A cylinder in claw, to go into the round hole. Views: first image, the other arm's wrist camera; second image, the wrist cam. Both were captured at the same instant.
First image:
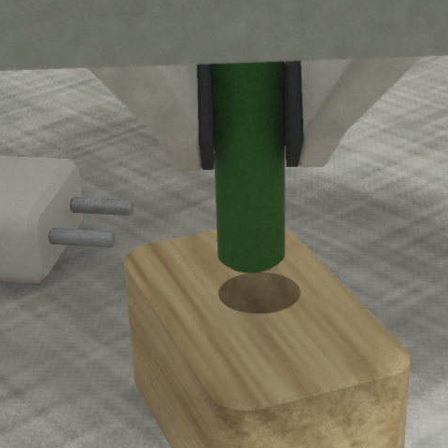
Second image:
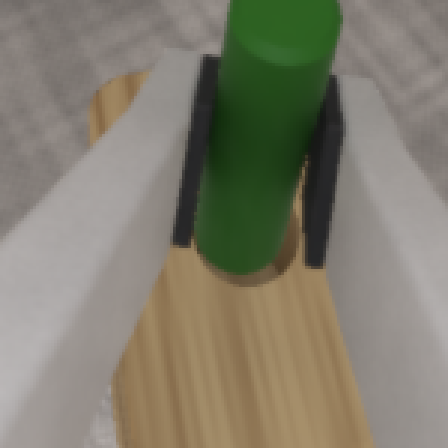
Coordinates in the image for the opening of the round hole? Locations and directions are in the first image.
(259, 292)
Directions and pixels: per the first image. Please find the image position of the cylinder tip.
(251, 259)
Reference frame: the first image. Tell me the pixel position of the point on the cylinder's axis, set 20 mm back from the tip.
(249, 164)
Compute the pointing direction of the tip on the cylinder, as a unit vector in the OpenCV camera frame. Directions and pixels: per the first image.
[0.04, 0.85, 0.52]
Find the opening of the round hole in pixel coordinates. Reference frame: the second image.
(246, 229)
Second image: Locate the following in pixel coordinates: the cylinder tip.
(239, 231)
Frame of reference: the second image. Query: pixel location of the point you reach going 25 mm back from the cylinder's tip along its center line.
(257, 143)
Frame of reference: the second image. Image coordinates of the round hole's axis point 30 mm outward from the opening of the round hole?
(268, 130)
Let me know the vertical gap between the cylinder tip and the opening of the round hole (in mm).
10.3 mm
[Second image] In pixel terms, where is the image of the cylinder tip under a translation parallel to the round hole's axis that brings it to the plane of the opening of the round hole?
(232, 262)
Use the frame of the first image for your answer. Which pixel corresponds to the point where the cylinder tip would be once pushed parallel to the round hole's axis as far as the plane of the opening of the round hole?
(252, 305)
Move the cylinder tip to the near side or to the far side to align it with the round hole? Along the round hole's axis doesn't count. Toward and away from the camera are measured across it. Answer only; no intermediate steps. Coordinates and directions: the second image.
Far side
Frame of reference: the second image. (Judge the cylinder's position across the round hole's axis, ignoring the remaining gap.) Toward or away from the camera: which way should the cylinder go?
Away from the camera
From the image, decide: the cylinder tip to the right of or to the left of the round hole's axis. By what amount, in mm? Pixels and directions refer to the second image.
Left, 1.1 mm
